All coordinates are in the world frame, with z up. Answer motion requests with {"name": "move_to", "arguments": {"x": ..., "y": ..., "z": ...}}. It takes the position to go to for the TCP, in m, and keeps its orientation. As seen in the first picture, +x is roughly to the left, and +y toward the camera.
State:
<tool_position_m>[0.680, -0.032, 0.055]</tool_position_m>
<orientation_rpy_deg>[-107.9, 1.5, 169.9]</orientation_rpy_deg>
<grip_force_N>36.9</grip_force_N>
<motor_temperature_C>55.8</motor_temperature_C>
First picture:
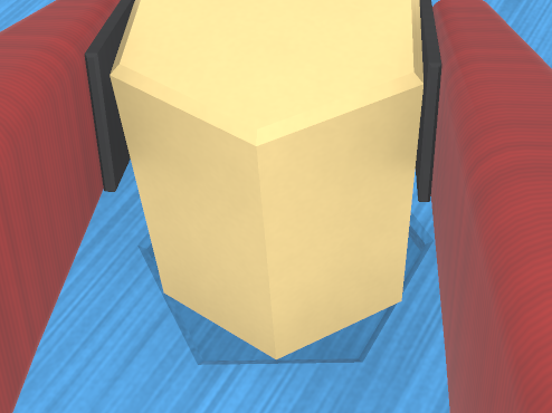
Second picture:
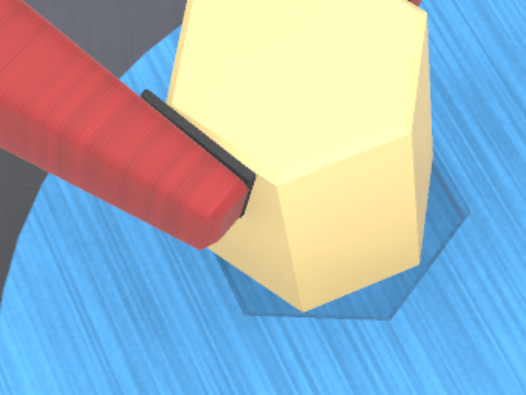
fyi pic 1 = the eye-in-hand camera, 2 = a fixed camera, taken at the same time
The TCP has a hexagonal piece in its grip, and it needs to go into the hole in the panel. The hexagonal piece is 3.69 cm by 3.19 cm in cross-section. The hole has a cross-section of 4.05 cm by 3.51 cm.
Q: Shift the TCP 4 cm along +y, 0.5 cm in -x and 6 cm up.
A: {"name": "move_to", "arguments": {"x": 0.675, "y": 0.008, "z": 0.115}}
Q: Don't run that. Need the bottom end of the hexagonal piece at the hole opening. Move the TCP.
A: {"name": "move_to", "arguments": {"x": 0.680, "y": -0.033, "z": 0.054}}
